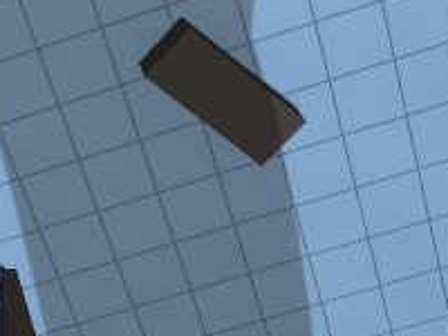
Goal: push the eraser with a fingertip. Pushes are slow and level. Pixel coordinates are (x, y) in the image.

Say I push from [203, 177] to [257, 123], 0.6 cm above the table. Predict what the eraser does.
It slides, and turns counterclockwise by about 30° (seen from above).
